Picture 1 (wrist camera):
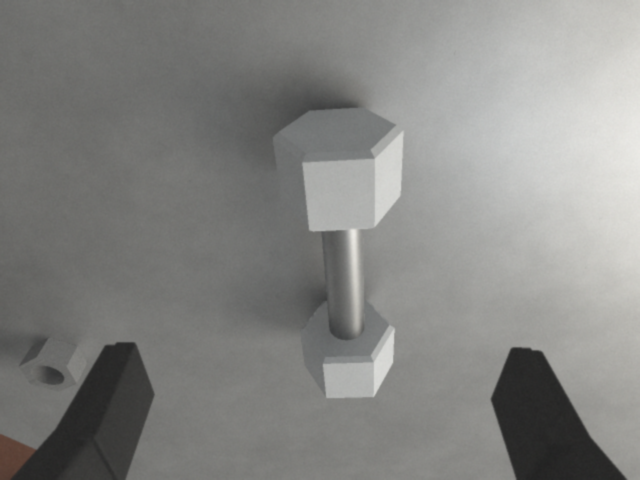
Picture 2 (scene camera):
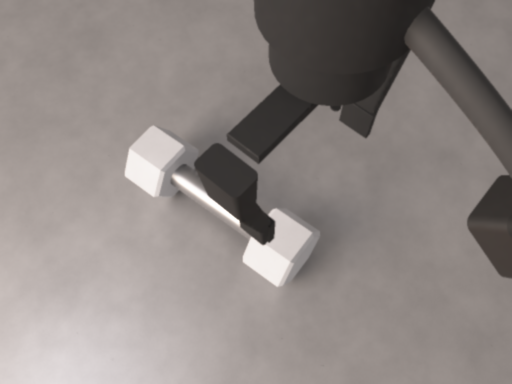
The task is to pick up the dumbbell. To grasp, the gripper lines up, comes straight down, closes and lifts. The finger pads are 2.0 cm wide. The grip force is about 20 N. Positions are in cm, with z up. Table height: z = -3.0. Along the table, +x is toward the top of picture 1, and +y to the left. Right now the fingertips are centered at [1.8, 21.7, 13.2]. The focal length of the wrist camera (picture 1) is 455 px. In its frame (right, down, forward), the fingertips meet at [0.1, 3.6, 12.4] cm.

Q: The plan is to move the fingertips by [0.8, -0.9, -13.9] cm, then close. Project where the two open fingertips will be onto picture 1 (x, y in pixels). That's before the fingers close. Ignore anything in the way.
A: [248, 130] and [438, 132]

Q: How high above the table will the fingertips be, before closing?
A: 2.3 cm

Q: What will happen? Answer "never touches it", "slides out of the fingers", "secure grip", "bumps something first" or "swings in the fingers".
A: swings in the fingers

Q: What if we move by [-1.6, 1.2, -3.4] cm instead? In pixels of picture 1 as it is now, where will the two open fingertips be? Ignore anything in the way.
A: [154, 315] and [425, 318]

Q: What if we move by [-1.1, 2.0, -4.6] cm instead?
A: [139, 282] and [400, 286]

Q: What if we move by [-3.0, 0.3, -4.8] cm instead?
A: [195, 314] and [437, 317]

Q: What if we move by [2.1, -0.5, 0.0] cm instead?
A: [145, 315] and [538, 320]

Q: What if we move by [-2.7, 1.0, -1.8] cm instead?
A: [153, 373] and [434, 377]

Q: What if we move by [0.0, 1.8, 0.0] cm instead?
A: [81, 368] and [432, 373]

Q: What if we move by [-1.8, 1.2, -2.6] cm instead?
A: [148, 336] and [429, 340]
